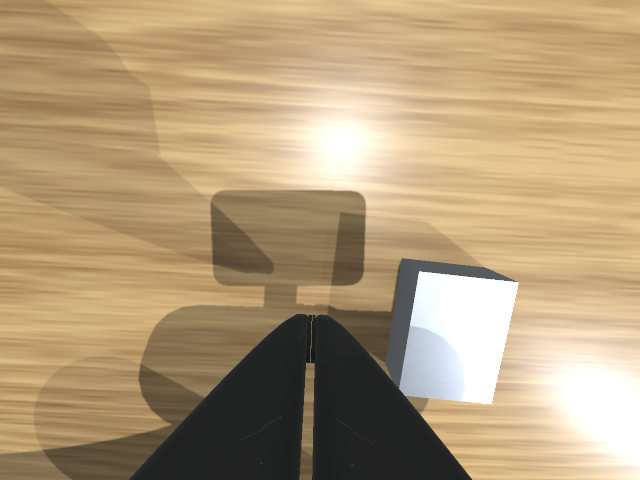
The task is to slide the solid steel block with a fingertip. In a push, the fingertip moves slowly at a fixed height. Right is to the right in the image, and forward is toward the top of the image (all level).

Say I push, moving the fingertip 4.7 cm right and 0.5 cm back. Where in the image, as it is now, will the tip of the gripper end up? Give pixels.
(426, 331)

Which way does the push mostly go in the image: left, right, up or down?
right

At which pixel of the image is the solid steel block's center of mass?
(444, 327)

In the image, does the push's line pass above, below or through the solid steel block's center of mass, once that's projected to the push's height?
Through it

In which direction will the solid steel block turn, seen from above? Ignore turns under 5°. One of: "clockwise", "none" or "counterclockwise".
none
